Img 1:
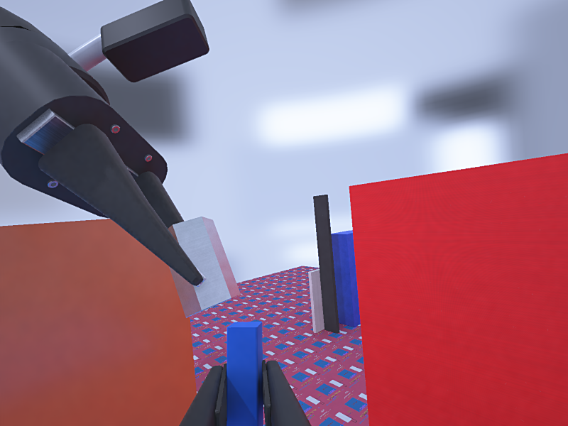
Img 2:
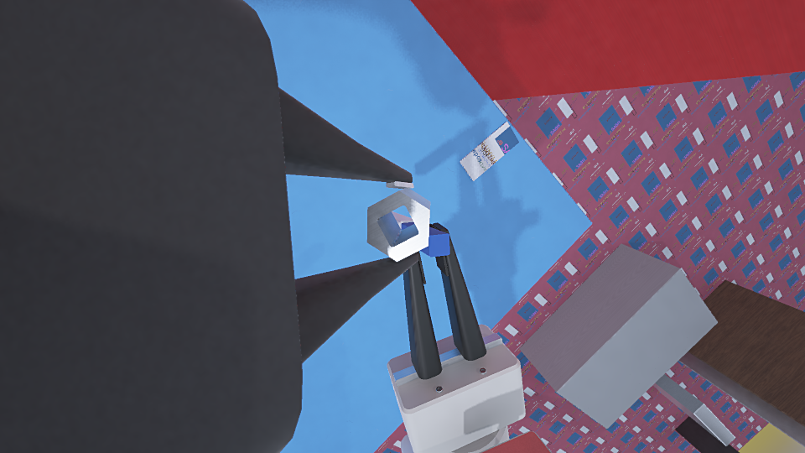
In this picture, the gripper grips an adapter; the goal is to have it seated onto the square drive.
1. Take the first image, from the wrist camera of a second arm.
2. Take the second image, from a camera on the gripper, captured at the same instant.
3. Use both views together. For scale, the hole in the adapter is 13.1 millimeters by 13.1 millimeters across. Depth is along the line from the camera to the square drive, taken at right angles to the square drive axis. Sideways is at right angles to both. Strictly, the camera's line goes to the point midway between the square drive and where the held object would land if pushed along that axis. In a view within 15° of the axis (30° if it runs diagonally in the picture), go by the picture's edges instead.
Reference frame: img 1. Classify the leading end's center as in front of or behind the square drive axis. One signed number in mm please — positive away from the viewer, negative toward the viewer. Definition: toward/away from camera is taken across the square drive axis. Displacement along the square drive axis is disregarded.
25
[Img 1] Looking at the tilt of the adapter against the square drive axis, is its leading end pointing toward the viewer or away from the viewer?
toward
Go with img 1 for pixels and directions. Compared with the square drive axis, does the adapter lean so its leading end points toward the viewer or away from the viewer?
toward
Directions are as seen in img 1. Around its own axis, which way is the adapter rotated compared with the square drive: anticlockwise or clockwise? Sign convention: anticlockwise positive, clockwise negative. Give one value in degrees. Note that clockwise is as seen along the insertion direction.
26
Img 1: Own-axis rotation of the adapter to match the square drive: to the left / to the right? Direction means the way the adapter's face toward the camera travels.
left
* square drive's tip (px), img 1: [245, 324]
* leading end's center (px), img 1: [214, 305]
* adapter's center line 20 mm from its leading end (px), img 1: [201, 268]
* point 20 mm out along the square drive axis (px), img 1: [245, 276]
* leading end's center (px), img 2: [406, 214]
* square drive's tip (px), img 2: [439, 245]
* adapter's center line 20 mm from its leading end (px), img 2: [403, 219]
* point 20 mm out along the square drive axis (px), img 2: [454, 252]
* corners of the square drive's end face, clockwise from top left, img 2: [428, 235], [449, 233], [449, 254], [429, 257]
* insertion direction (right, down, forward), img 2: [-0.27, -0.13, 0.95]
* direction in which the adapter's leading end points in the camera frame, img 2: [0.09, -0.15, 0.98]
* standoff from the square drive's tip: 5 mm
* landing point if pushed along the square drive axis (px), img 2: [403, 213]
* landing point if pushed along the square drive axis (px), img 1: [214, 317]
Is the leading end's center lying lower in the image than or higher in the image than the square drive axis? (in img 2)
higher
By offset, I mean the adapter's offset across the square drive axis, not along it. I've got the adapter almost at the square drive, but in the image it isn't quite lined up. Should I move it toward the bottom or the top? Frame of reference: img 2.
bottom
